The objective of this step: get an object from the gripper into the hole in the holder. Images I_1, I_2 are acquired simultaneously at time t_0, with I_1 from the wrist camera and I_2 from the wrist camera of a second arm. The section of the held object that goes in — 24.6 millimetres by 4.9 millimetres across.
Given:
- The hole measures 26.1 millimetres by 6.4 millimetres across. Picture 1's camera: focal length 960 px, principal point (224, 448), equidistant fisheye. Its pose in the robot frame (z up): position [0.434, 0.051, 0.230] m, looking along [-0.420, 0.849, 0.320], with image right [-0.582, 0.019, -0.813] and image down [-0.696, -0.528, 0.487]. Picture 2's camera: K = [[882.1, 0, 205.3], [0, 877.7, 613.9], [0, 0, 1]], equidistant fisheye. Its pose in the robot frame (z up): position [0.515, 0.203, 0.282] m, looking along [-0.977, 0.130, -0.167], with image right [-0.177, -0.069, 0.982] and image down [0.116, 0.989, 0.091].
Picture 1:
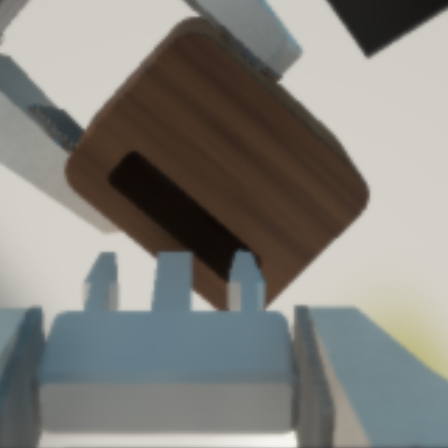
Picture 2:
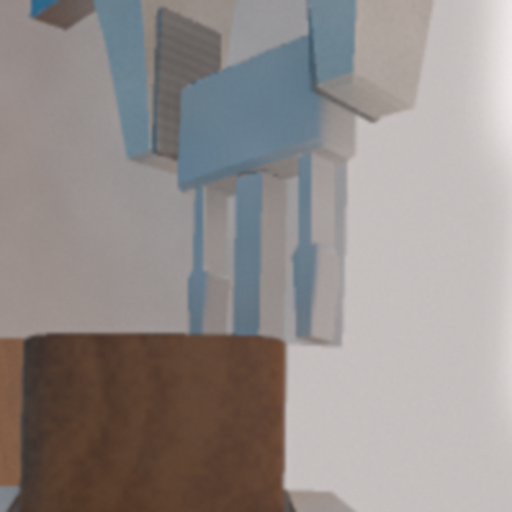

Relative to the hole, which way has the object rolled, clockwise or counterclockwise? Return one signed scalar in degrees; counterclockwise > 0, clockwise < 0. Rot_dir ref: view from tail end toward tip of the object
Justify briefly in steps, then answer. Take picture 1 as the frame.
Across its tip, its midline runs from (99, 267) to (251, 267)
Matched to the hole, that would run from (117, 218) to (231, 313)
So it's rolled about 42° counterclockwise
So: 42

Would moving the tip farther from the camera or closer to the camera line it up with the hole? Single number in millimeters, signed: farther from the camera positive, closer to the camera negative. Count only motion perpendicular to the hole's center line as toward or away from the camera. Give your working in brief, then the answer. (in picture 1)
Picture 1: tip at (175, 266), hole at (186, 221)
Picture 2: tip at (257, 348), hole at (215, 361)
Let g be the gap along the axis, d the offset away from picture 1's camera, and s the offset to the right in picture 1
s ≈ -1.1 mm
In picture 1 it looks 6.8 mm out along the axis: 0.28 g + 0.96 d + 0.01 s = 6.8
In picture 2 it looks 2.0 mm out along the axis: 0.99 g - 0.1 d - 0.12 s = 2.0
Solving: g = 2.5 mm, d = 6.4 mm
So: -6.4

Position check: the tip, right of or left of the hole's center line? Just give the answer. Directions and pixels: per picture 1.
left
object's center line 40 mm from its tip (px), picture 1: (166, 393)
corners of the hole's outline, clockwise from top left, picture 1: (132, 147), (266, 262), (236, 292), (103, 179)
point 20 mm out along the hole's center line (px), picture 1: (183, 265)
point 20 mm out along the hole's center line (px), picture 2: (218, 217)
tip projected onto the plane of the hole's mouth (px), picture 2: (257, 366)
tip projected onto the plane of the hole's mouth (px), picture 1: (175, 261)

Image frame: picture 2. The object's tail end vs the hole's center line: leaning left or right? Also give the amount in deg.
right, 1 degree

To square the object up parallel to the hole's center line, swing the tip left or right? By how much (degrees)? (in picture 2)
right, 1 degree
